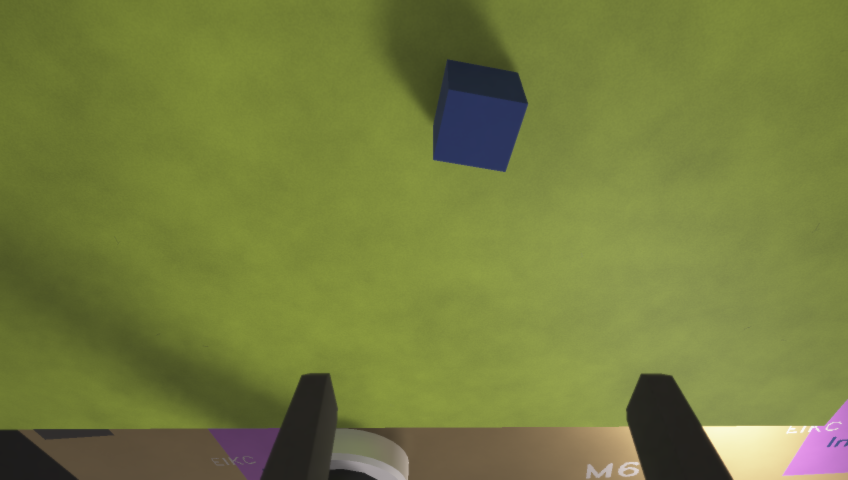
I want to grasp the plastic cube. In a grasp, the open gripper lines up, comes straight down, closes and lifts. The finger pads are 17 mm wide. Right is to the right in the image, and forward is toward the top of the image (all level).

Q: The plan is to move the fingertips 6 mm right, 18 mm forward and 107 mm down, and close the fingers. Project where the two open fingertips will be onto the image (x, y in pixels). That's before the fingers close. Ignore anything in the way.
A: (388, 107) and (573, 105)

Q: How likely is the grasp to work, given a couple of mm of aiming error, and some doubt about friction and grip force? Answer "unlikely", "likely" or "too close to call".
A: likely
